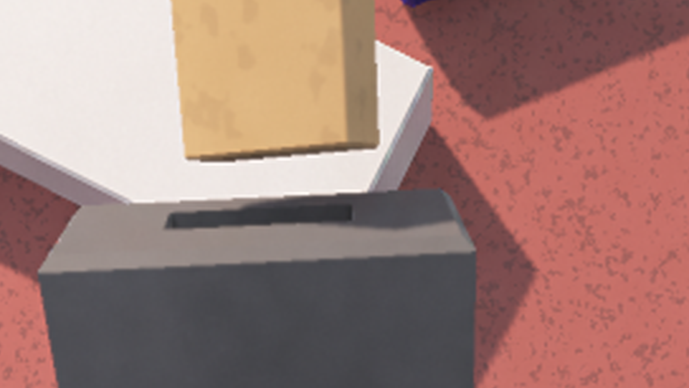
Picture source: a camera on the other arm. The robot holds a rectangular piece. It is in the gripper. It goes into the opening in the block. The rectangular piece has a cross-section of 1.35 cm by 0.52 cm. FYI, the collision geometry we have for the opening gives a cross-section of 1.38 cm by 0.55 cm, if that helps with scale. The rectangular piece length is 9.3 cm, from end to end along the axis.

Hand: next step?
Tilt the rectangular piece's tail end 13.8° to the near side, pivoting on its leading end. Twist it 28.2° counterclockwise, as seen from its tail end. Move the rectangular piece 0.19 cm left and 0.09 cm to the far side. Then push it straight in.
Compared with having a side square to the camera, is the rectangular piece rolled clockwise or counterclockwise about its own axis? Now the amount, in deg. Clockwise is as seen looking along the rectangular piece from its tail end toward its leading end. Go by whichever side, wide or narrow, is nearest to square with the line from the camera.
Clockwise, 29.4°
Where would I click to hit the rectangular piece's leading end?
(281, 155)
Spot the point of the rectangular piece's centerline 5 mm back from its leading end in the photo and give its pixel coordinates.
(276, 77)
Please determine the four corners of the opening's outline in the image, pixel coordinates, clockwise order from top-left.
(169, 212), (351, 203), (354, 220), (162, 230)
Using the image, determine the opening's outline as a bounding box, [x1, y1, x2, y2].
[162, 203, 354, 230]
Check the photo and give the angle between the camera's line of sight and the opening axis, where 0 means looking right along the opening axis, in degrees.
77.3°
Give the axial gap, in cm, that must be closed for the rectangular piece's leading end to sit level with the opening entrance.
0.43 cm
